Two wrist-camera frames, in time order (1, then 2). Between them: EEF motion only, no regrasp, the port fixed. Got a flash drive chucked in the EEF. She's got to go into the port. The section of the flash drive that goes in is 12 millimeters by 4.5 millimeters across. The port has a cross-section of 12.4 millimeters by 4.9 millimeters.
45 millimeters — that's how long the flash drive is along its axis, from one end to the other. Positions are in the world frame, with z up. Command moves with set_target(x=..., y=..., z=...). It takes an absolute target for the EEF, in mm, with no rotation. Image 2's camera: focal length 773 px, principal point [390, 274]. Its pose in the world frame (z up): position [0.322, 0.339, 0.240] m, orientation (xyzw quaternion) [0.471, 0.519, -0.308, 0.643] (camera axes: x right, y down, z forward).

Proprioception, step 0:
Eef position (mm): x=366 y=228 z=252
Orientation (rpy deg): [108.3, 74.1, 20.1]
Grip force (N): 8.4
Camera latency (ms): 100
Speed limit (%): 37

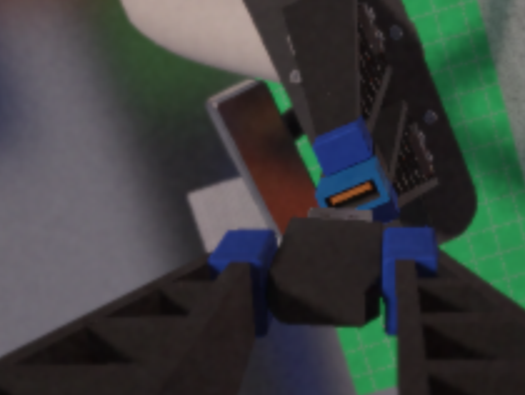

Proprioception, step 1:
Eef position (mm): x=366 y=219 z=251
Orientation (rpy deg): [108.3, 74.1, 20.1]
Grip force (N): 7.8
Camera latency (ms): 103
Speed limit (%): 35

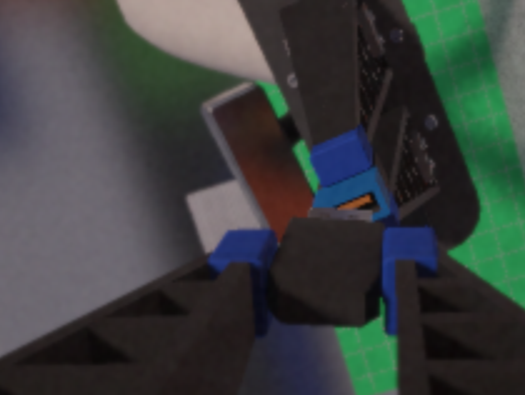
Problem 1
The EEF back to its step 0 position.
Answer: set_target(x=366, y=228, z=252)
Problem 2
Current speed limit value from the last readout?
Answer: 35%
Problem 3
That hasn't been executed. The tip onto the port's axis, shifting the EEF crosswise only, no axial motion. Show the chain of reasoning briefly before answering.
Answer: Now at x=366 y=219 z=251
Move by x=4 y=0 z=0
x: 366 + 4 = 370
y: 219 + 0 = 219
z: 251 + 0 = 251
=> set_target(x=370, y=219, z=251)
